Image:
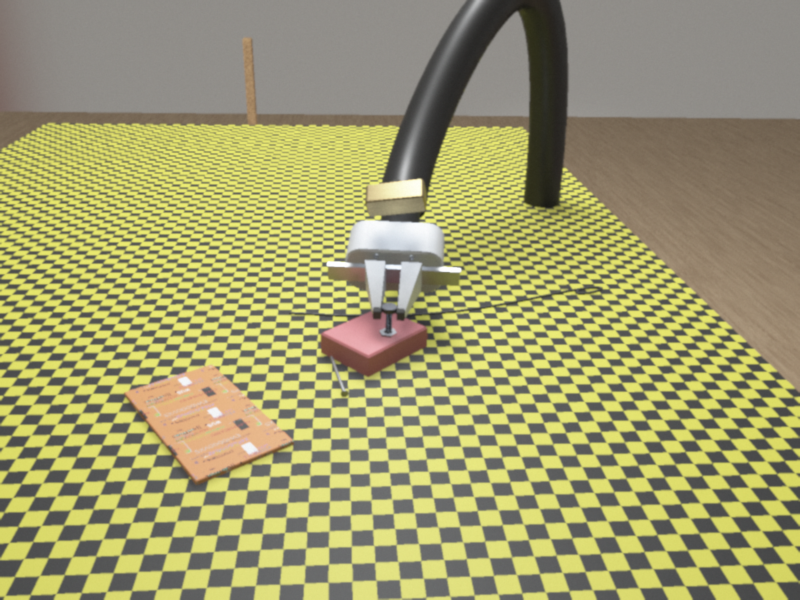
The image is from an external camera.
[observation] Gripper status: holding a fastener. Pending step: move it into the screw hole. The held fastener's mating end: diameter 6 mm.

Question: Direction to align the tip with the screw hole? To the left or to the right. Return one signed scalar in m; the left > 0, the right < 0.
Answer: 0.0004

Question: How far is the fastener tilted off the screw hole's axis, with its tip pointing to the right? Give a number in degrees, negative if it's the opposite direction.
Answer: -1

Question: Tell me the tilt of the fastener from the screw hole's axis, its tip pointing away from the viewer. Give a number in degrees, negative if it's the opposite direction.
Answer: 2
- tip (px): (388, 330)
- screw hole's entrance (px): (388, 331)
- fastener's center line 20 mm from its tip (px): (389, 311)
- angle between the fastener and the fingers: 76°
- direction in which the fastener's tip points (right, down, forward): [-0.04, 0.89, 0.46]
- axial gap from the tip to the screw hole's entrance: 0.0002 m
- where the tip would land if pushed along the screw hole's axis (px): (388, 330)
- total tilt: 2°
